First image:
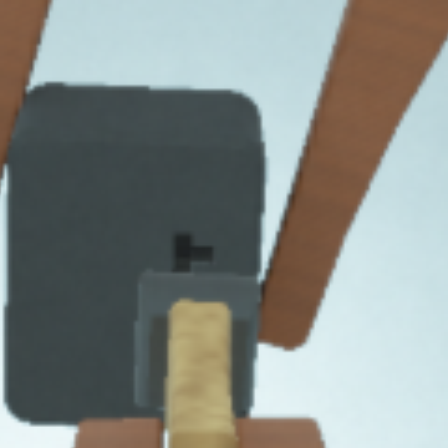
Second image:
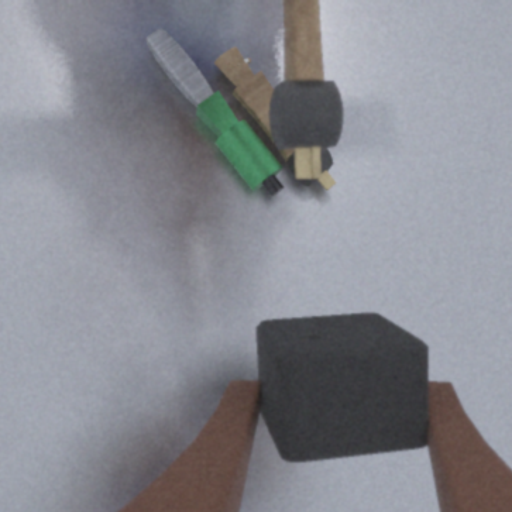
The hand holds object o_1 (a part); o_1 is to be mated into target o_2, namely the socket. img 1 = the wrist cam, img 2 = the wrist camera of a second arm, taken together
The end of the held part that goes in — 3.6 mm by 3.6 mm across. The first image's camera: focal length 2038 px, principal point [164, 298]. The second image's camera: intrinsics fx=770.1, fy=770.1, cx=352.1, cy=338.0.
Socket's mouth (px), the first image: [194, 254]
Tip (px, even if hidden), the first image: [196, 299]
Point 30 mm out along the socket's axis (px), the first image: [195, 370]
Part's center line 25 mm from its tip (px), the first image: [198, 417]
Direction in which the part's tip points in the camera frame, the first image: [0.01, -0.35, 0.94]
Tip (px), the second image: [307, 178]
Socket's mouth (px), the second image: [306, 336]
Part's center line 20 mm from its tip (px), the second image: [302, 44]
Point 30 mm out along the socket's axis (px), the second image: [299, 158]
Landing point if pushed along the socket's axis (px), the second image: [313, 343]
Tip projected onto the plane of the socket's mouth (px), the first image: [194, 204]
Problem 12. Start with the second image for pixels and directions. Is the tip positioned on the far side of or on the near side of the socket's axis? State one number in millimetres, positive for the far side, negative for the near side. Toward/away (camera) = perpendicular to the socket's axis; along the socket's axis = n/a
-5
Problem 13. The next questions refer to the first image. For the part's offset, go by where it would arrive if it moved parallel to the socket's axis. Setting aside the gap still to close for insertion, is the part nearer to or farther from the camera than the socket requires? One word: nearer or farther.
nearer
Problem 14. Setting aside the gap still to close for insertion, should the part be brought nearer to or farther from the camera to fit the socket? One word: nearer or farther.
farther
